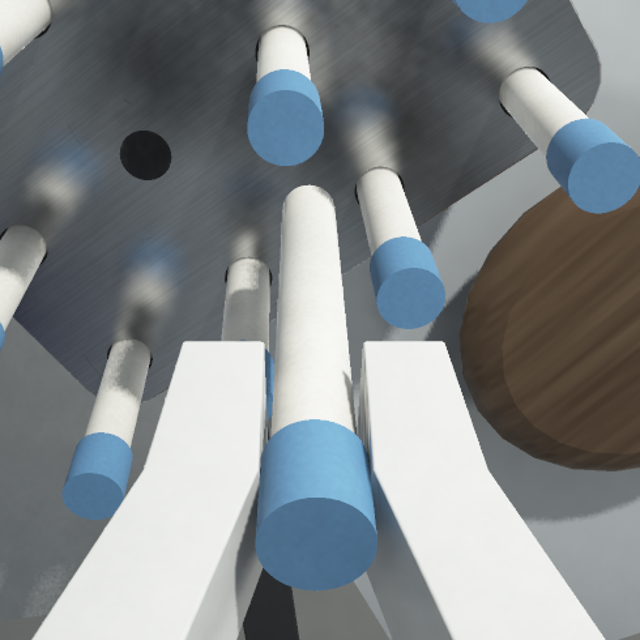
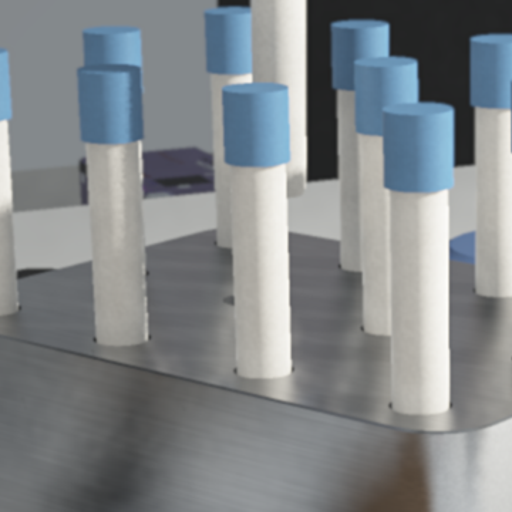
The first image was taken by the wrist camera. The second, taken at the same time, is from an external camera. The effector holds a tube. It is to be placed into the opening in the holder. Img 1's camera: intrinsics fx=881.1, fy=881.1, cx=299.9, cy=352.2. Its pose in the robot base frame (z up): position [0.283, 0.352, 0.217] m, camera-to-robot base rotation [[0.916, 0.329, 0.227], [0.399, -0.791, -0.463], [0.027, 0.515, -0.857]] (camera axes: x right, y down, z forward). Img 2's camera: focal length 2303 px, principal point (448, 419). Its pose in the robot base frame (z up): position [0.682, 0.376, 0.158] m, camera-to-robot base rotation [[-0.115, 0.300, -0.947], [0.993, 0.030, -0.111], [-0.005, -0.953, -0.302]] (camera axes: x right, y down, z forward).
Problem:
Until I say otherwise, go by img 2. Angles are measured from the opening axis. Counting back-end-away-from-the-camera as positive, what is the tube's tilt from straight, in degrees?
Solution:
1.9 degrees

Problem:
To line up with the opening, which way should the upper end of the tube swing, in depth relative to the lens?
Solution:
Toward the lens

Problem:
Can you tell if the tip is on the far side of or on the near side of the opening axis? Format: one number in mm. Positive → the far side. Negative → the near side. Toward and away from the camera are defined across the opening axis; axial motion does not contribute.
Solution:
-29.9

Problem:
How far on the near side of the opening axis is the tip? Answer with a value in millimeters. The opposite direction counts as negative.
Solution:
29.9

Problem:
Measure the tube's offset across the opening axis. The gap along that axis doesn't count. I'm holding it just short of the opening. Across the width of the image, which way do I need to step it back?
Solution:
To the left.

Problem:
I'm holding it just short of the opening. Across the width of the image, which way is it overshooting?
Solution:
To the right.

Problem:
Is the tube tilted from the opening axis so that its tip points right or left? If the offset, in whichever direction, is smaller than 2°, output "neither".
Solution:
neither
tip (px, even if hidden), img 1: (308, 208)
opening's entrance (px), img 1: (145, 155)
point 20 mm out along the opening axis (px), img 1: (131, 193)
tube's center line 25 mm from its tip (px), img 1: (310, 269)
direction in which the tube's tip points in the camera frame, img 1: [0.00, -0.49, 0.87]
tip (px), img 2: (279, 194)
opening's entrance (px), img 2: (250, 299)
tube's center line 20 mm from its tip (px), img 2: (278, 73)
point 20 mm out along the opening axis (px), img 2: (246, 191)
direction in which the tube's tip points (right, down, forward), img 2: [-0.01, 0.96, 0.27]
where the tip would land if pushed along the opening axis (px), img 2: (283, 343)
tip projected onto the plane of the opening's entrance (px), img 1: (303, 158)

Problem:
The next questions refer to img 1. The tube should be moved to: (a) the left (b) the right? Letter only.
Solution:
a

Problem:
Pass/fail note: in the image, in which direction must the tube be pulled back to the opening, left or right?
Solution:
Left
